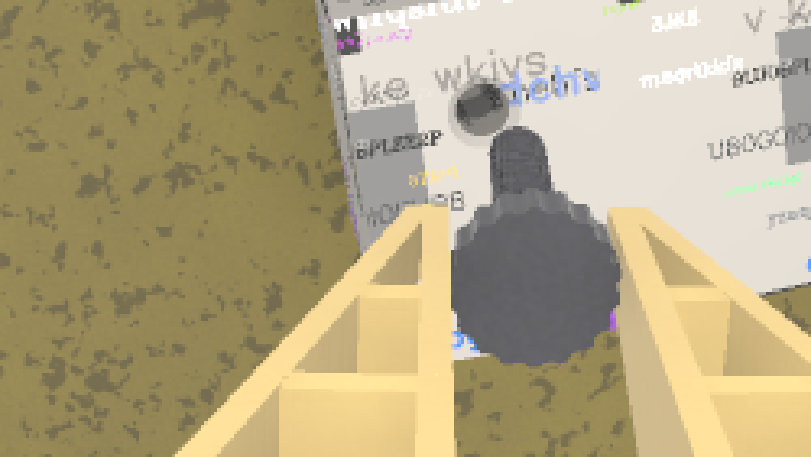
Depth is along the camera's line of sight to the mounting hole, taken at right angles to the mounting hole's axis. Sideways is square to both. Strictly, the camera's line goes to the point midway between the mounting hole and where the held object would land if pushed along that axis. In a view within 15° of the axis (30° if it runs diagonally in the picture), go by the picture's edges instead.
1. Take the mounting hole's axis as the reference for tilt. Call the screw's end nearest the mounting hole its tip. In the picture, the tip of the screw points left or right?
right
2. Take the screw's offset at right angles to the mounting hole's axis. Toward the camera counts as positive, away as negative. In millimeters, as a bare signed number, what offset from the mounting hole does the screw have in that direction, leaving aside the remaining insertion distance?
1.5
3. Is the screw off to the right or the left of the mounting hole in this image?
The right
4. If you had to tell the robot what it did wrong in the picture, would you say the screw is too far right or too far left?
I'd say it's too far right.
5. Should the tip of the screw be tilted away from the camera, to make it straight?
No
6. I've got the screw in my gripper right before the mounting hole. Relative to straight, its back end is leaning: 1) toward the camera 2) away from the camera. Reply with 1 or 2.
1
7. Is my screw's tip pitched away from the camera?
Yes.
